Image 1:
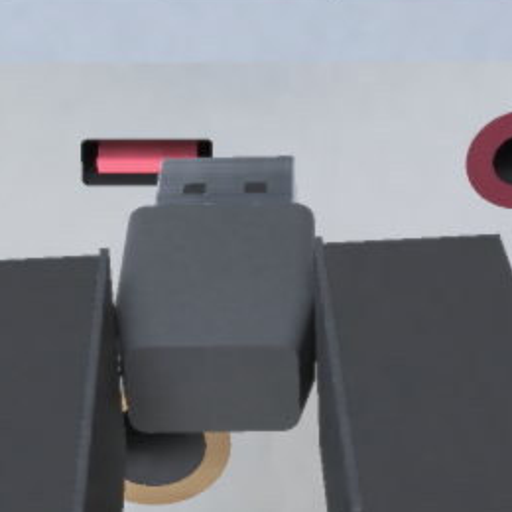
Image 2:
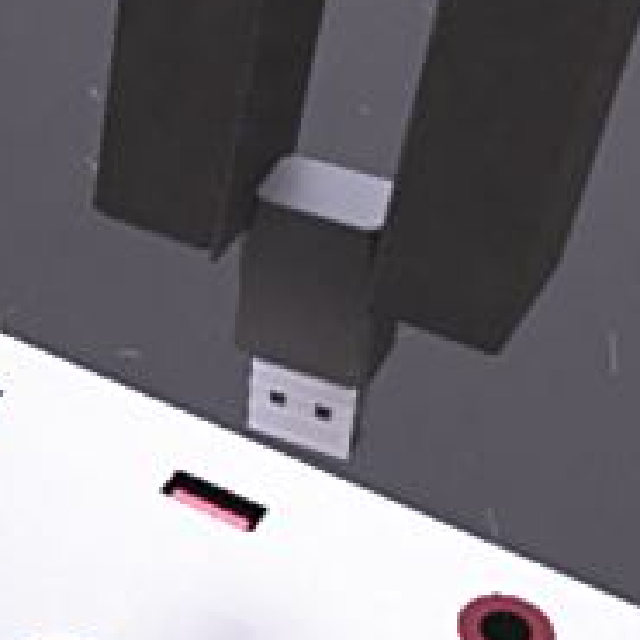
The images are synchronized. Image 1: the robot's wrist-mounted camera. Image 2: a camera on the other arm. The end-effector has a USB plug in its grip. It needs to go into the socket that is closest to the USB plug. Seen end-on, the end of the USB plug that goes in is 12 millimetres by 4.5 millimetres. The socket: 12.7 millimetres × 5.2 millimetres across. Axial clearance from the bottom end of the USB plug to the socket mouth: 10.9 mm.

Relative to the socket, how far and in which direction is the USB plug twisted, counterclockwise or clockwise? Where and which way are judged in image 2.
It's twisted 3° counterclockwise.
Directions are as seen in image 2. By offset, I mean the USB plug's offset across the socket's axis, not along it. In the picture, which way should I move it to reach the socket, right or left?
left
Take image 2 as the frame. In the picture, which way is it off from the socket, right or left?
right
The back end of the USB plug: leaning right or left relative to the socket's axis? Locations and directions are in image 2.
left
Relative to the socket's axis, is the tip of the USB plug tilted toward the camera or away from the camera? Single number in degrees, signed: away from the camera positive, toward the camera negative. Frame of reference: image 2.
-1
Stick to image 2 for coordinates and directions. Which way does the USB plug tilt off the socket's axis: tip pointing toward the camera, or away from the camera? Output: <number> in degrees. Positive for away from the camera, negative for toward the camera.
-1
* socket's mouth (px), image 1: (147, 162)
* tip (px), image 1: (228, 177)
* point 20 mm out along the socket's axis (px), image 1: (142, 276)
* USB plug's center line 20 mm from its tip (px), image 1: (219, 302)
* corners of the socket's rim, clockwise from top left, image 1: (80, 139), (212, 138), (212, 185), (82, 186)
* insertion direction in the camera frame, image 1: [0.00, -0.55, 0.84]
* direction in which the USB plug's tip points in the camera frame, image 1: [0.05, -0.55, 0.83]
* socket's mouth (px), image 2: (214, 500)
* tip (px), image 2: (304, 432)
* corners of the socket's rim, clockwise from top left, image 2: (177, 465), (273, 508), (252, 535), (155, 492)
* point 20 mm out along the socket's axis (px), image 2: (232, 369)
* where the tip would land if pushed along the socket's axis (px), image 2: (291, 501)
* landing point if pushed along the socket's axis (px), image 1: (226, 119)
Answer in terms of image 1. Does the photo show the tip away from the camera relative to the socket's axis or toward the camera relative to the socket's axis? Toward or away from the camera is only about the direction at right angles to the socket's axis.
toward
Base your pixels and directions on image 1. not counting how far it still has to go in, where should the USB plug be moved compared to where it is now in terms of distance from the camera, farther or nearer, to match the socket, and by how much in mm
farther, 4.7 mm
